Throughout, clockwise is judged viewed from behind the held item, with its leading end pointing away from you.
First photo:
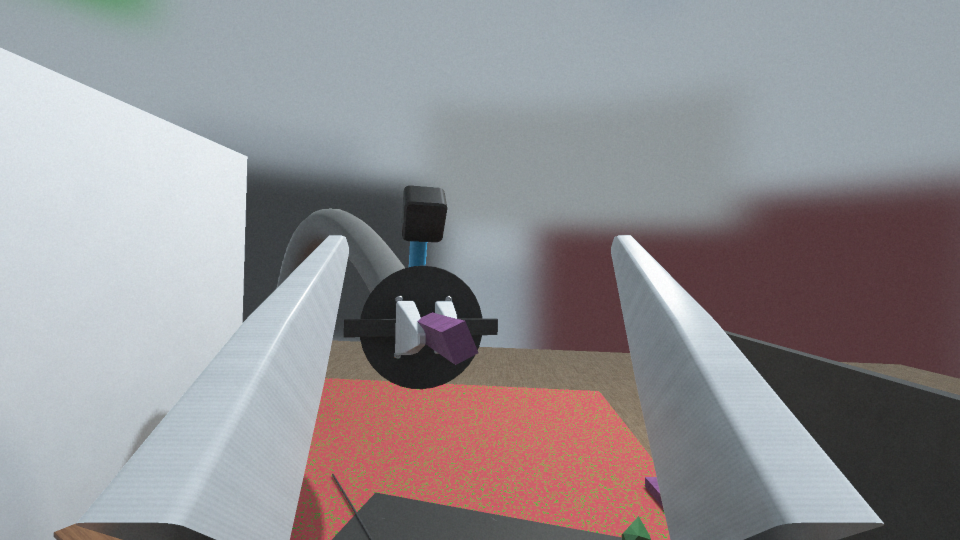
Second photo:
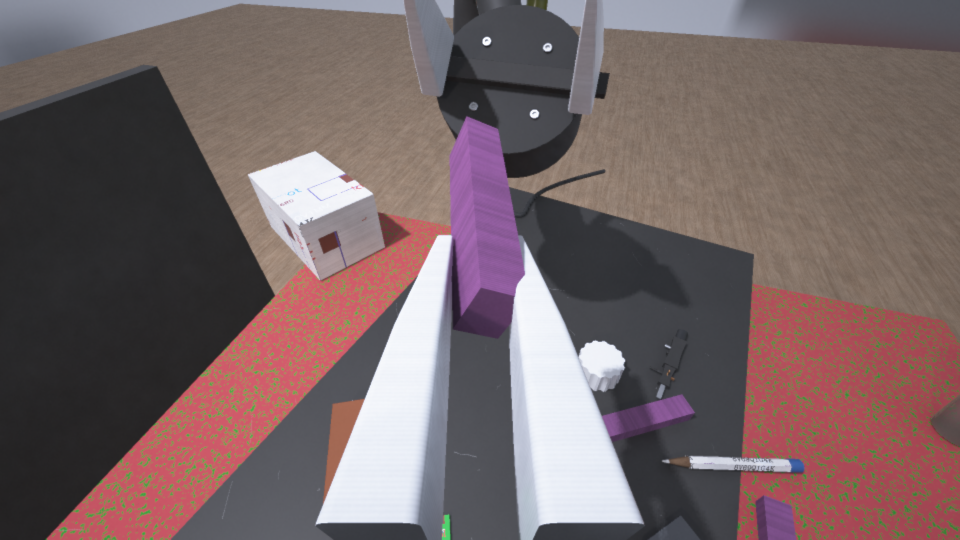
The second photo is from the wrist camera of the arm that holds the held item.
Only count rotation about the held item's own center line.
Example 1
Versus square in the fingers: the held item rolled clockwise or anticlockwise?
Clockwise
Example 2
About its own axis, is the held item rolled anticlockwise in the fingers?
No
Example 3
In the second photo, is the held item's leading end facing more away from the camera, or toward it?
Away
